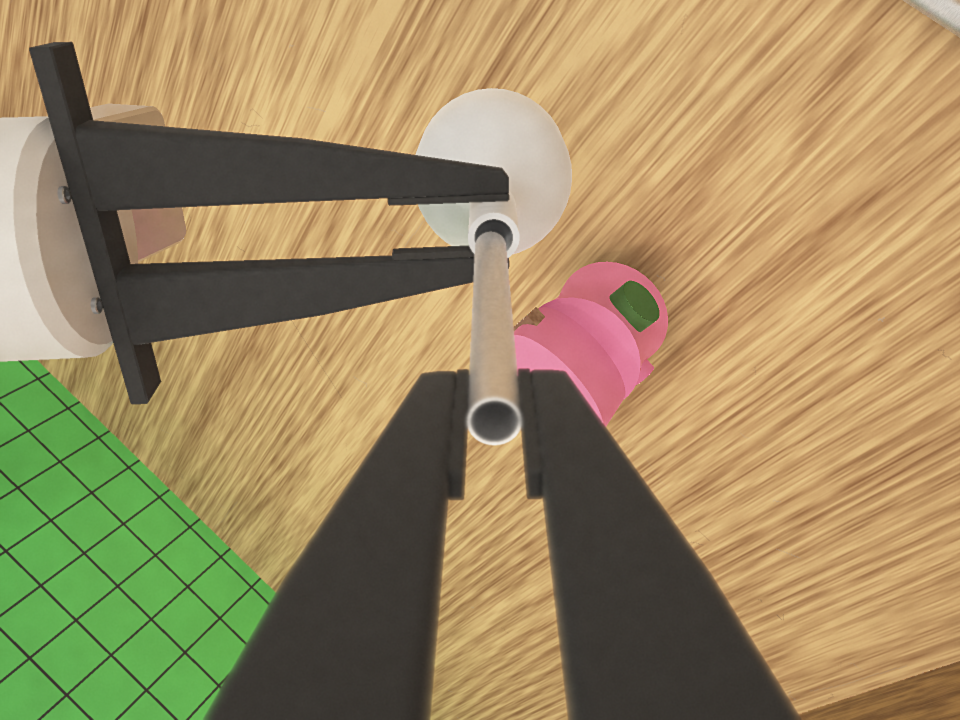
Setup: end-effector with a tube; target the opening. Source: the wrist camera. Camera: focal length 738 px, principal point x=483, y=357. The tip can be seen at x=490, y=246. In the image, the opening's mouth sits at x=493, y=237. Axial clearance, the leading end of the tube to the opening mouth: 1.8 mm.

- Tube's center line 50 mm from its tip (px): x=491, y=307
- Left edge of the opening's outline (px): x=474, y=238
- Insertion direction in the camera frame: [0.00, -0.47, 0.88]
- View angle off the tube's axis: 16.6°
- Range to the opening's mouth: 22.3 cm
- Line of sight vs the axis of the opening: 19.2°
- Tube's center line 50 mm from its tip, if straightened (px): x=491, y=318
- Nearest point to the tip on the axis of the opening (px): x=493, y=239
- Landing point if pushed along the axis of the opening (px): x=490, y=244

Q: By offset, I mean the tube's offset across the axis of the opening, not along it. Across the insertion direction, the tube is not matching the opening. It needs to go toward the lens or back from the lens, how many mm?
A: Toward the lens, 2.2 mm.

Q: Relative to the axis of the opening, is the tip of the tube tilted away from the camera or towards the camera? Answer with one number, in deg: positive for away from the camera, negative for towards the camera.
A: 3.3

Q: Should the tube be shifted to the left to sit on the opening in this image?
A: No

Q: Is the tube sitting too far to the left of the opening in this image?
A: Yes

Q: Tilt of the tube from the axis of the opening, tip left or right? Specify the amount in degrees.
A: Left, 0.2°
